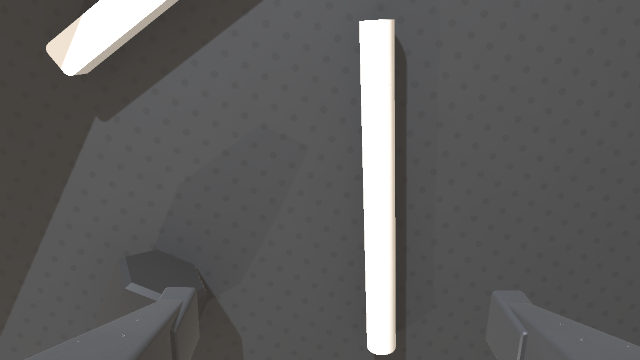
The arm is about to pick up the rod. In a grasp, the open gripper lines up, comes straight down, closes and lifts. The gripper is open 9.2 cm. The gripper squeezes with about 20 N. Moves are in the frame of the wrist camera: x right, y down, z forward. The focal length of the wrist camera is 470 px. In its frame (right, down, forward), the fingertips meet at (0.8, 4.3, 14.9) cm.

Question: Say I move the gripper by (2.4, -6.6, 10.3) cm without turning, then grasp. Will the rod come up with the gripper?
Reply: No.

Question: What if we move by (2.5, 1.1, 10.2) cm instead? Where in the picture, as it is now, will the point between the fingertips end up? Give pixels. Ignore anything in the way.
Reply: (379, 279)

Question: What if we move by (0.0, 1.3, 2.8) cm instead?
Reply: (340, 328)
